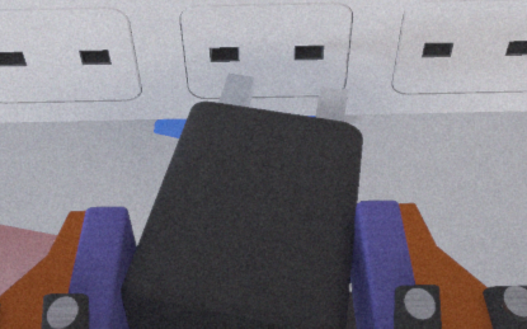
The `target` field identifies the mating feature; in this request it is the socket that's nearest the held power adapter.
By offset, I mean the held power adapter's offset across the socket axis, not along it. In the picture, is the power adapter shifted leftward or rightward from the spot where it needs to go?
It's shifted rightward.
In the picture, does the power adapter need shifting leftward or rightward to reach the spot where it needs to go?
It needs shifting leftward.
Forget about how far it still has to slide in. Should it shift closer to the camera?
No
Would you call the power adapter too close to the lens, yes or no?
Yes
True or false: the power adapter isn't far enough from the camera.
True
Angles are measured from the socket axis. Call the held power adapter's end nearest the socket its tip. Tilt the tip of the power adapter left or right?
Left
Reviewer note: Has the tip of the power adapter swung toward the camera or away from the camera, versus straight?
The tip has swung 4° away from the camera.
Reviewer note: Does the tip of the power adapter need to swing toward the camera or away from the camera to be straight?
The tip needs to swing 4° toward the camera.
